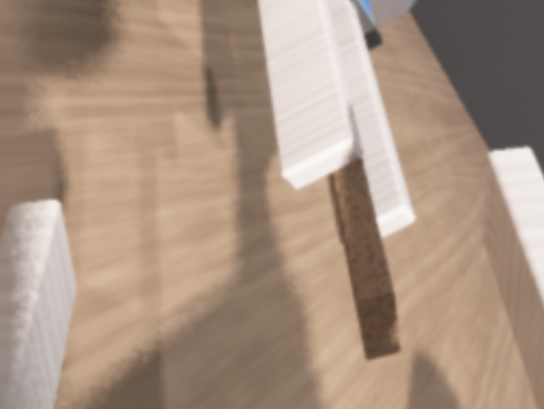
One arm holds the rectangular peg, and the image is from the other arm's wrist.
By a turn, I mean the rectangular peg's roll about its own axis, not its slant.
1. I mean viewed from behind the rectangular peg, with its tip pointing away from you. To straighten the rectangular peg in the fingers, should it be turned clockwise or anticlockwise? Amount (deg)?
22° clockwise

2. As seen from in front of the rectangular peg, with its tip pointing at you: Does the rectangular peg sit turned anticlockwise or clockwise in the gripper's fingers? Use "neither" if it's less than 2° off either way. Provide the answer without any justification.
clockwise

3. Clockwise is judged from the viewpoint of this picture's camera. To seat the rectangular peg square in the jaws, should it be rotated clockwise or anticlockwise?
anticlockwise

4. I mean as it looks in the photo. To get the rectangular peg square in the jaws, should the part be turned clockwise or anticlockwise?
anticlockwise
